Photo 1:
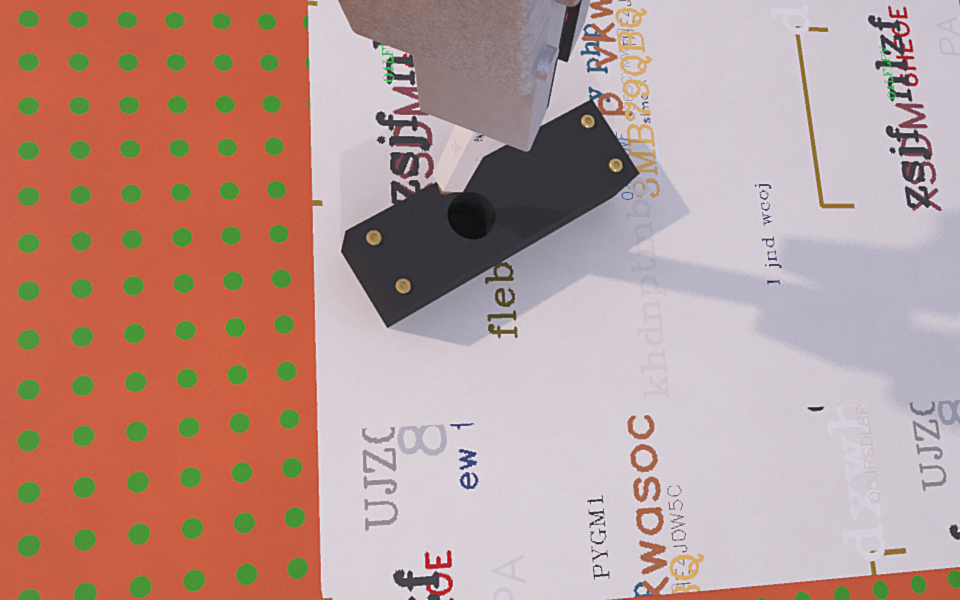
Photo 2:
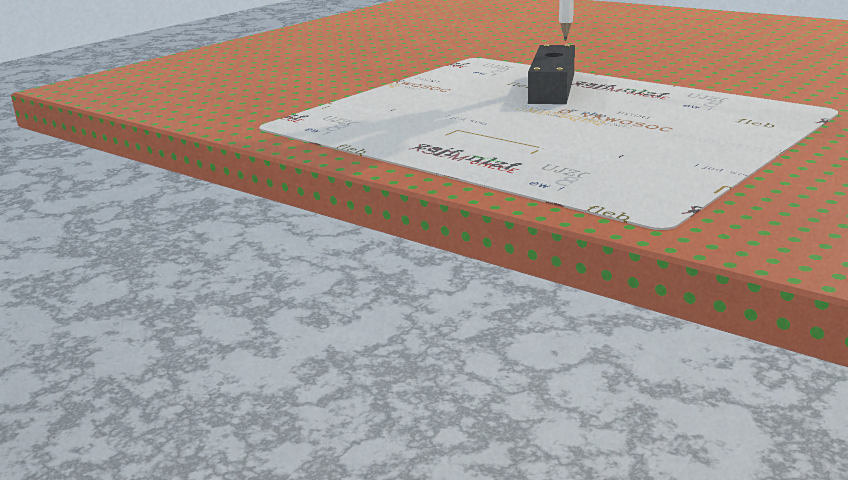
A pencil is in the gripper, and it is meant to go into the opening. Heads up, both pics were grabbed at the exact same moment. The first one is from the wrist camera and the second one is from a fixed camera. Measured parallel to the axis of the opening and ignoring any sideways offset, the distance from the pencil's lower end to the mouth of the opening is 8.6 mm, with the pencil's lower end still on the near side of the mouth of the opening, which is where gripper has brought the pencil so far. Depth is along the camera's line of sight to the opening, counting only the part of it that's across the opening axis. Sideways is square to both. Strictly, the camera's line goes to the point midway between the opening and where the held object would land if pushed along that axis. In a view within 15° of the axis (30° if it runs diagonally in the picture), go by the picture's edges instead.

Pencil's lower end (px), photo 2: (565, 40)
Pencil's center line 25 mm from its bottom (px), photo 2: (566, 5)
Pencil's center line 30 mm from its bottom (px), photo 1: (464, 150)
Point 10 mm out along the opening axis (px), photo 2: (554, 40)

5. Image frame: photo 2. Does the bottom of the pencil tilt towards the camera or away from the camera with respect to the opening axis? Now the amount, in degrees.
Away, 1 degree
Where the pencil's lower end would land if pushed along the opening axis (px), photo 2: (565, 52)
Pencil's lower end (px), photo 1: (442, 193)

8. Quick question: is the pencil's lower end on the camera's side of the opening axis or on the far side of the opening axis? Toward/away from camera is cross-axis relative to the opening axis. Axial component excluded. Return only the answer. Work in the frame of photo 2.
Far side
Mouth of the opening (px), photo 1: (471, 215)

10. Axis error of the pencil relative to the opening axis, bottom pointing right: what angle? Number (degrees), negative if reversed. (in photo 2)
-1

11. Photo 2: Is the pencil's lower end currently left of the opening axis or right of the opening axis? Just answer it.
Right
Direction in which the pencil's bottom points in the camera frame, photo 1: [-0.21, 0.23, 0.95]
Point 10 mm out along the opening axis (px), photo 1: (479, 204)
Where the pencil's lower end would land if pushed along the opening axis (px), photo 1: (437, 203)
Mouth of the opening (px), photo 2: (553, 54)
